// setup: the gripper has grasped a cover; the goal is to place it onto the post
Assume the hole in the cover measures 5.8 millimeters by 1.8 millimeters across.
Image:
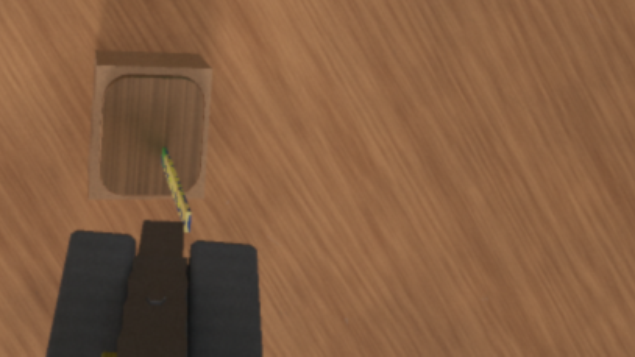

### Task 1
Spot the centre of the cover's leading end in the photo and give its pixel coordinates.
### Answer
[162, 252]
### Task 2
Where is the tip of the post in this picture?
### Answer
[188, 222]
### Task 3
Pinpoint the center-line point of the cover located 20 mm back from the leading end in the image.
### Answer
[155, 337]
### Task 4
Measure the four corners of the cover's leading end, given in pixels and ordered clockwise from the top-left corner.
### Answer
[142, 218], [184, 220], [182, 285], [141, 284]
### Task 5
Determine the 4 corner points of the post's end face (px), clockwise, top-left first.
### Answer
[186, 212], [191, 212], [190, 232], [184, 232]
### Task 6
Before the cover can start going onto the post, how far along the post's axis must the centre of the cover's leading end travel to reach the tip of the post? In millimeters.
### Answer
57.8 mm
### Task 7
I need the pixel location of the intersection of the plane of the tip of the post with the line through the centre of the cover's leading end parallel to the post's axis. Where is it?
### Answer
[132, 130]
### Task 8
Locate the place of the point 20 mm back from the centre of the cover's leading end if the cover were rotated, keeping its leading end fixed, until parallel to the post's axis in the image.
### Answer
[183, 336]
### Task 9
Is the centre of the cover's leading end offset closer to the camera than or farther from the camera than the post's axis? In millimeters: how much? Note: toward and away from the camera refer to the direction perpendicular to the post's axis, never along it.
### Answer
closer, 28.2 mm
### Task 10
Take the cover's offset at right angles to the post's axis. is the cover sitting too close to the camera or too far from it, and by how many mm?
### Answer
too close to the camera, 28.2 mm
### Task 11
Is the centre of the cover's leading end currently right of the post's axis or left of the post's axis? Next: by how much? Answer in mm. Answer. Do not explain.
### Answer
left, 6.6 mm
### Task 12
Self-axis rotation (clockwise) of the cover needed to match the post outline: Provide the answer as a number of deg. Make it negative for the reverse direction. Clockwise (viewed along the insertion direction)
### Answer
+2
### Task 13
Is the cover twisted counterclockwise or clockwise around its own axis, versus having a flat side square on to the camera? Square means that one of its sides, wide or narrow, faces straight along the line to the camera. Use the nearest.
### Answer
counterclockwise
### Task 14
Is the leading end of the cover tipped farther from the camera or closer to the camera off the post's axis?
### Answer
farther
